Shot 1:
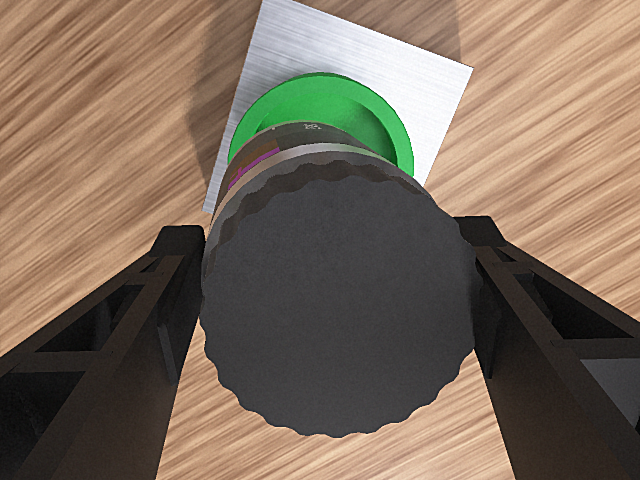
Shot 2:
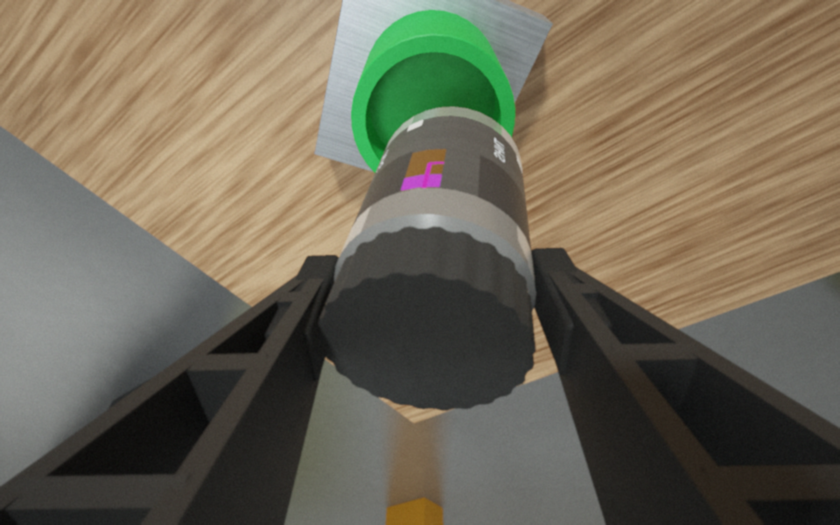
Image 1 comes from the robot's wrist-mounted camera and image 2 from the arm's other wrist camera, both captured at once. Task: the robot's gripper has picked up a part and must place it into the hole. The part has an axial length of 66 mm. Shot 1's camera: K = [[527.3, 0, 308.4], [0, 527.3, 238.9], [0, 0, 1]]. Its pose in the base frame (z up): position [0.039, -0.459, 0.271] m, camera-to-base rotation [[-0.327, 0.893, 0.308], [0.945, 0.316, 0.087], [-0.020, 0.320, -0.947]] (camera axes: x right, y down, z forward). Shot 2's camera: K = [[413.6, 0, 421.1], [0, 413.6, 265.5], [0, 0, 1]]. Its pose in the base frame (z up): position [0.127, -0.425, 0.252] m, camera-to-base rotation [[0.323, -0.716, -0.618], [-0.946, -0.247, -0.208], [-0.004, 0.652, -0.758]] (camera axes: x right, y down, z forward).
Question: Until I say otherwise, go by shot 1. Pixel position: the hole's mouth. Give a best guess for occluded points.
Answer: (320, 172)
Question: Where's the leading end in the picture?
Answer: (301, 201)
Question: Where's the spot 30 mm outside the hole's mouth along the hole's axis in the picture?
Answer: (320, 195)
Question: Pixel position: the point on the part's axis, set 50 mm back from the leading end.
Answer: (328, 273)
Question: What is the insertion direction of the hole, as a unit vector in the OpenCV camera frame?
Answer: [0.02, -0.32, 0.95]
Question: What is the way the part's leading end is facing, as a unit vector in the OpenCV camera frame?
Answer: [-0.10, -0.31, 0.95]
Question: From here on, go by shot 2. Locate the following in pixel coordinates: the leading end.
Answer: (451, 173)
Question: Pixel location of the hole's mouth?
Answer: (432, 125)
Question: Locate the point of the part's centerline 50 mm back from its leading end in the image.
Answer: (433, 289)
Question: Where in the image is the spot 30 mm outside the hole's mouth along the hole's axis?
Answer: (434, 164)
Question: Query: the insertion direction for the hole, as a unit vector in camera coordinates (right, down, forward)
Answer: [0.00, -0.65, 0.76]
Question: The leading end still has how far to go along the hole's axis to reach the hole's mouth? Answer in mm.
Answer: 36.1 mm
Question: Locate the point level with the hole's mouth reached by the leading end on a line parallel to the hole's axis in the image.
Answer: (446, 125)
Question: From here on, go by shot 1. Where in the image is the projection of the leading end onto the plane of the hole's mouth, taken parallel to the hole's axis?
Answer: (305, 172)
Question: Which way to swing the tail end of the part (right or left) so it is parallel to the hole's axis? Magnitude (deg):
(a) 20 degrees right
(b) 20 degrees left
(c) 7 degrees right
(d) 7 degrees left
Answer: d
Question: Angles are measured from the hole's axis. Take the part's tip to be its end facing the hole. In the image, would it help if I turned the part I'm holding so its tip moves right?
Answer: Yes
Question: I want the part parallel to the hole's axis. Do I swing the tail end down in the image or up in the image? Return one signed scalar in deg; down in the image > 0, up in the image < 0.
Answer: 1
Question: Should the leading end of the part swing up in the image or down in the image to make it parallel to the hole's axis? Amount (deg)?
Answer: Up, 1 degree
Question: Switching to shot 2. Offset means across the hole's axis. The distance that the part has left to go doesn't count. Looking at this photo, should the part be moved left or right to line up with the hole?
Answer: It should be moved left.
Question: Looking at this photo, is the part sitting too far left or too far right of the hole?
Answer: It's sitting too far right.
